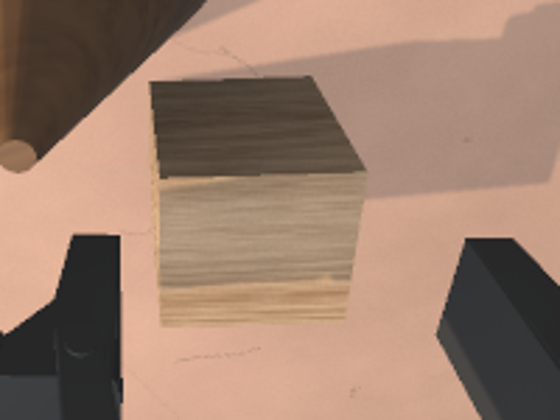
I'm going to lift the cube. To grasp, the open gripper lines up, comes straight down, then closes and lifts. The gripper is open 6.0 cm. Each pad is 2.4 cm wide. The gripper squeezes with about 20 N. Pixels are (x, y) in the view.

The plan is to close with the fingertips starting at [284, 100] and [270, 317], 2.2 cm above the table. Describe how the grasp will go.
It's held firmly, and lifts cleanly.
